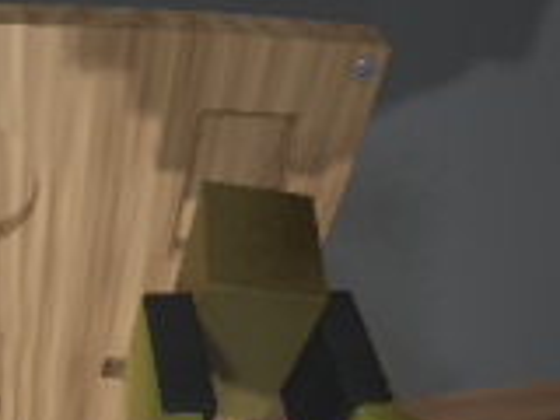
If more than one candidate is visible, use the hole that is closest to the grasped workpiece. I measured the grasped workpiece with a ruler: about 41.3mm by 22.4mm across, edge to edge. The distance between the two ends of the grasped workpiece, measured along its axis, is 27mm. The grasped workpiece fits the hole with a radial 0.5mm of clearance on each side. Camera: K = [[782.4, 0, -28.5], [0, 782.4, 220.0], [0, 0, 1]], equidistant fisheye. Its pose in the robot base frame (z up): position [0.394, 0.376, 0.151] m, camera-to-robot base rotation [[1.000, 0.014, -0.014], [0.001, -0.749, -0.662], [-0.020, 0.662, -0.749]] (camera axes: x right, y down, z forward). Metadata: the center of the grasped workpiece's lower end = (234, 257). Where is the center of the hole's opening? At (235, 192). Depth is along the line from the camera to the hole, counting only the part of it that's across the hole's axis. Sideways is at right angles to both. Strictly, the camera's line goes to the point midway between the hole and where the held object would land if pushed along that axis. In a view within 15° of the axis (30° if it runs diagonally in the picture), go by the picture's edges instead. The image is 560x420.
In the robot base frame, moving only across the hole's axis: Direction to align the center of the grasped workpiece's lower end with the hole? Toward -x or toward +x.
+x

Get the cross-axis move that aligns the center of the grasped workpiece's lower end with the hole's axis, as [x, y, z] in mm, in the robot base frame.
[7.1, -3.1, 0.0]

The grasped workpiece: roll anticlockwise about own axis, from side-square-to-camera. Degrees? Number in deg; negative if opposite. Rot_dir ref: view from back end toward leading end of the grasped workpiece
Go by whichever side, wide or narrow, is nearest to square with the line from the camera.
-16

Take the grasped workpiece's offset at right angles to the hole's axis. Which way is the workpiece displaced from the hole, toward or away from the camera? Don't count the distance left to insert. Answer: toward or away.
toward

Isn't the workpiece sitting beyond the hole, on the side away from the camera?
No

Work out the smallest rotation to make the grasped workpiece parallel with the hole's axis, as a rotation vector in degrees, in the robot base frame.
[-4, 10, 0]

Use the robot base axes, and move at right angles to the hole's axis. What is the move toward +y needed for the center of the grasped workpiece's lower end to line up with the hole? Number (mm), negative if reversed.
-3.1

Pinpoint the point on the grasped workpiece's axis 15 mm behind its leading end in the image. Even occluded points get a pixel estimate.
(237, 312)

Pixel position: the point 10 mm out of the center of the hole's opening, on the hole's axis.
(245, 219)

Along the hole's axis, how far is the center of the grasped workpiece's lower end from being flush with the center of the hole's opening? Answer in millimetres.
25.8 mm

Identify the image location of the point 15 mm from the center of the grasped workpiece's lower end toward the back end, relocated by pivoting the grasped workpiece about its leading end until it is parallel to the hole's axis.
(250, 309)

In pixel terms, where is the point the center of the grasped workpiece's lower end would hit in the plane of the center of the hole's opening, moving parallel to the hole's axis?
(210, 181)

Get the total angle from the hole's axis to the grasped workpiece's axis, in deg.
11
